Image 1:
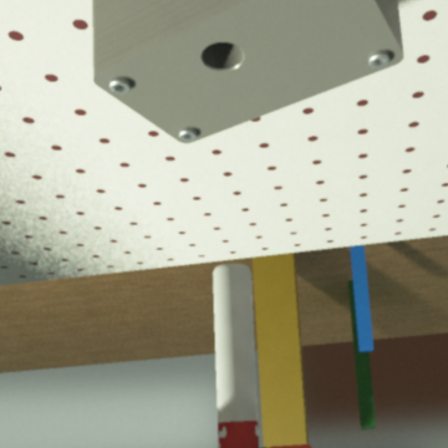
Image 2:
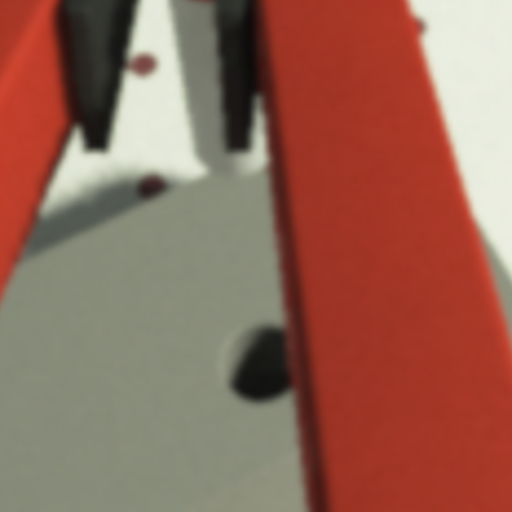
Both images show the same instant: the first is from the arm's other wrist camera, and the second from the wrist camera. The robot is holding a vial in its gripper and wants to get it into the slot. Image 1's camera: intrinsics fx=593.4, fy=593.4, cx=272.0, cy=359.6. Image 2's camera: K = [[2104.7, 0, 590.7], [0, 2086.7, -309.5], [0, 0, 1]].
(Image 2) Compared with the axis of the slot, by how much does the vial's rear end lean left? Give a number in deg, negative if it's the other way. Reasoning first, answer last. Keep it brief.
Leading end at (234, 143)
10 mm back along its center line: (228, 96)
If it were straight, that would be at (226, 97)
The difference has a component of 1.9 px right
At about 10.05 px/mm, that's 1.9 / 10.05 = 0.2 mm
Its rear end leans asin(0.2 / 10) = 1° that way, so its leading end points left
=> -1
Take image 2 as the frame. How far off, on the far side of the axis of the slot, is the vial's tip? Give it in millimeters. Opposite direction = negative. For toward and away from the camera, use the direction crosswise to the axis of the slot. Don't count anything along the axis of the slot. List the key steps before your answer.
Image 2: leading end at (234, 143), slot at (261, 362)
Image 1: leading end at (232, 268), slot at (222, 57)
Let g be the gap along the axis, d the offset away from image 2's camera, and s the offset to the right in image 2
s ≈ 1.3 mm
In image 2 it looks 22.4 mm out along the axis: 0.38 g + 0.92 d - 0.01 s = 22.4
In image 1 it looks 43.6 mm out along the axis: 0.8 g + 0.57 d + 0.16 s = 43.6
Solving: g = 52.3 mm, d = 2.8 mm
=> 2.8
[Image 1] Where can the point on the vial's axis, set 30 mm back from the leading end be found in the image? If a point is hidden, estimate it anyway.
(236, 398)
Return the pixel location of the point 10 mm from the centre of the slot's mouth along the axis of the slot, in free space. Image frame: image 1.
(225, 95)
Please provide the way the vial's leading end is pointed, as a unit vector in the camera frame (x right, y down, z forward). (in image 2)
[-0.06, 0.65, 0.76]
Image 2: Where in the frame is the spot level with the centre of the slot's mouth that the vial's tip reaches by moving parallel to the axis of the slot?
(269, 340)
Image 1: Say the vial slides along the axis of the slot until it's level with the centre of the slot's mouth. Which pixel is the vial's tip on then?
(221, 65)
